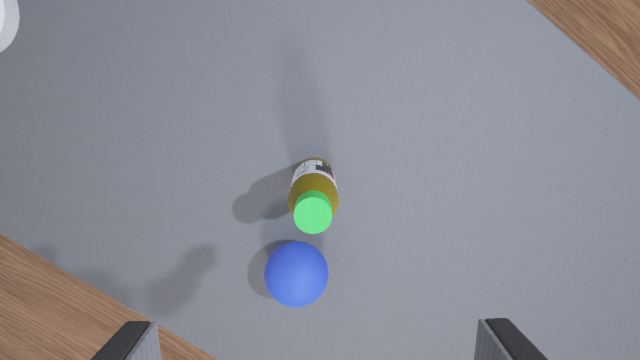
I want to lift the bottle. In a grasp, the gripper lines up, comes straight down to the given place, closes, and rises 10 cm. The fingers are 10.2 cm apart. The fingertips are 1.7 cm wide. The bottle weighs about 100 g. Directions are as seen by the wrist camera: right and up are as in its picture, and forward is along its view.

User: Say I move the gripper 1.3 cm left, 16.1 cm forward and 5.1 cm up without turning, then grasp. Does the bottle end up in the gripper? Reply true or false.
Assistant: false
